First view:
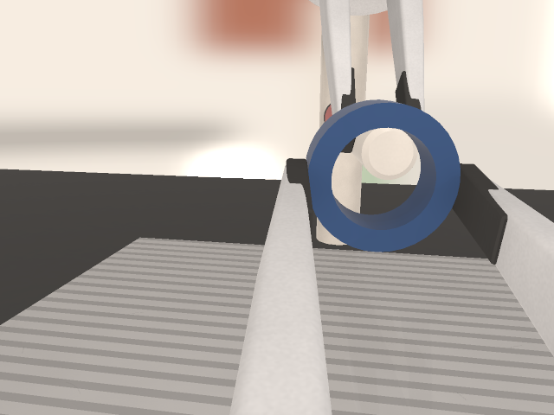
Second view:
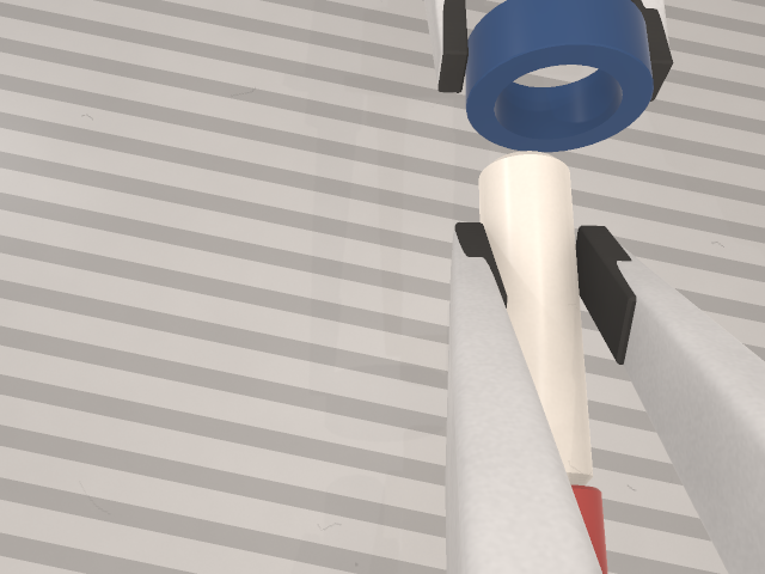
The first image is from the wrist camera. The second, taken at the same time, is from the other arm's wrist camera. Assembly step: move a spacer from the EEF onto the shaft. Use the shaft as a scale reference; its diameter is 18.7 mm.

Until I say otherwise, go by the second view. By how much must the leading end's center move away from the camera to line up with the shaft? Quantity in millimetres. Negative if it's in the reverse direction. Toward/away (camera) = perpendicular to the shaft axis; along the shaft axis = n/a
-4.6
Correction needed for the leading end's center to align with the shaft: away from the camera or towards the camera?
Towards
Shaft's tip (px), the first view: [391, 153]
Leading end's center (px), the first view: [373, 169]
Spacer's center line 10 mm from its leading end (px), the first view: [380, 176]
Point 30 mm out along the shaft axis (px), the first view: [415, 170]
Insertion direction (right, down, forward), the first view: [0.01, -0.26, 0.96]
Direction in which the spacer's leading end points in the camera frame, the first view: [0.01, -0.26, 0.96]
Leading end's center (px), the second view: [557, 105]
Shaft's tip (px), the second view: [523, 169]
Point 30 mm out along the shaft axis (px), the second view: [517, 52]
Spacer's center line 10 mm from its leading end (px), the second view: [554, 68]
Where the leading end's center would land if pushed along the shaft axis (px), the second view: [562, 176]
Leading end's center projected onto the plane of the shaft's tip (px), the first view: [363, 159]
